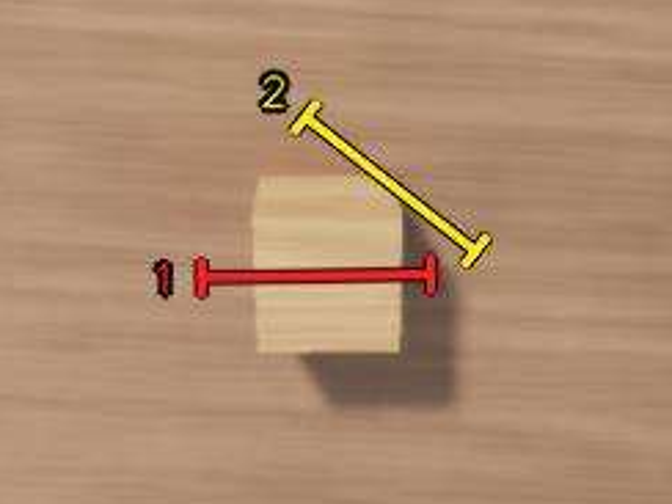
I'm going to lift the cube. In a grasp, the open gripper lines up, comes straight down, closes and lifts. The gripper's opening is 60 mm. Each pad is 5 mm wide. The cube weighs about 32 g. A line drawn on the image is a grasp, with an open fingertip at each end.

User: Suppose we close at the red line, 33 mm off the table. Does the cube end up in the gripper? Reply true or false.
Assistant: true
